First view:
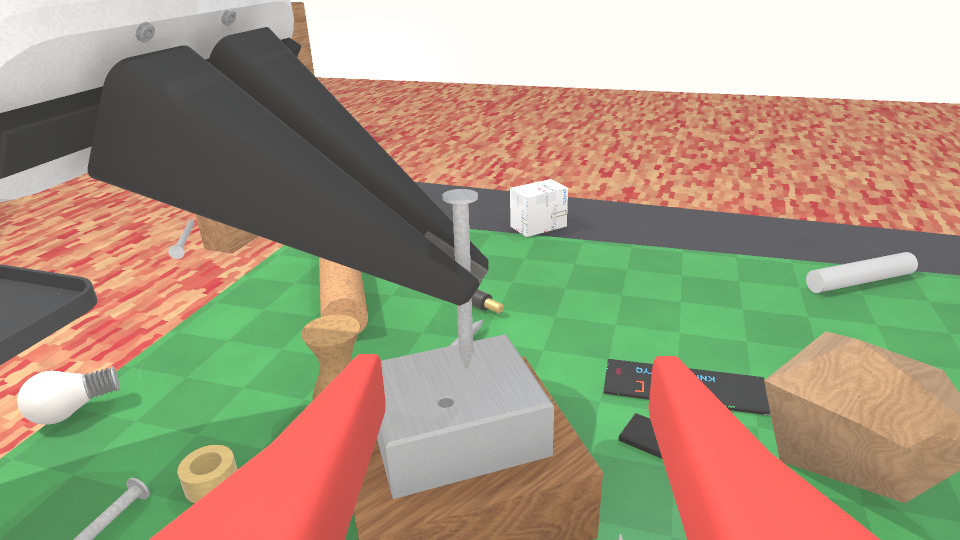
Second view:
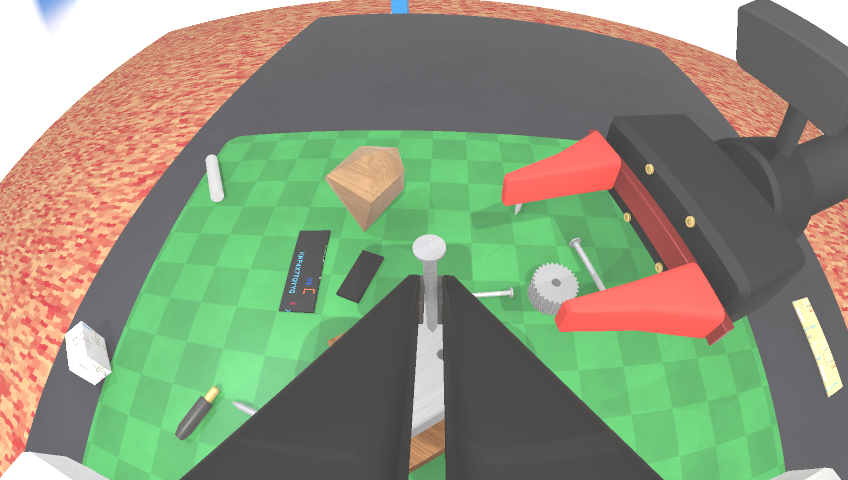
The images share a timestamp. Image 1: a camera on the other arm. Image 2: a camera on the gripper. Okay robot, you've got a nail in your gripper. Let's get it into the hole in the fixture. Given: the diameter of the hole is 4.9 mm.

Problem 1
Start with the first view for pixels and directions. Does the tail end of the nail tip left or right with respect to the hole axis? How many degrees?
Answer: right, 1°
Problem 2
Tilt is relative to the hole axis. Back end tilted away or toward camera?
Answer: away
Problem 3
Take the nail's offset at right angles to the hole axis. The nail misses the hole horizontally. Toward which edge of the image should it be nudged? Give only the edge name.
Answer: left
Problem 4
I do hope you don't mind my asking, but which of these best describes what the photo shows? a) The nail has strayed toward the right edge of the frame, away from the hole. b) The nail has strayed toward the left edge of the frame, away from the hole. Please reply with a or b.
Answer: a
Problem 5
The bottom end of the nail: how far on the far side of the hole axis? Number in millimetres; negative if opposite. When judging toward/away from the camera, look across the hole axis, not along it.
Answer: 2.4
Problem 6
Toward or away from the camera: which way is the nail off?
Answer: Away from the camera
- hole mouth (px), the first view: [445, 401]
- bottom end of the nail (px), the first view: [466, 369]
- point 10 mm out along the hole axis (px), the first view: [444, 376]
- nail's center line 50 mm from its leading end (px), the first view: [461, 221]
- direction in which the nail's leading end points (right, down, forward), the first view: [0.02, 0.90, 0.44]
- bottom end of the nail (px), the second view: [432, 331]
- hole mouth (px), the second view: [442, 353]
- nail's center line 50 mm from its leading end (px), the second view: [429, 263]
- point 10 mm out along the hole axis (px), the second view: [443, 345]
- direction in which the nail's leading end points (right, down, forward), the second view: [0.04, 0.64, 0.77]
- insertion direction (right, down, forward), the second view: [0.01, 0.64, 0.77]
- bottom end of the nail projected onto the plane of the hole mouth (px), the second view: [432, 341]
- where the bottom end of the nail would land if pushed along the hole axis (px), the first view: [468, 395]
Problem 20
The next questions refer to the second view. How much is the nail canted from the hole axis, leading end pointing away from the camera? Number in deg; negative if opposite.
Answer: 0
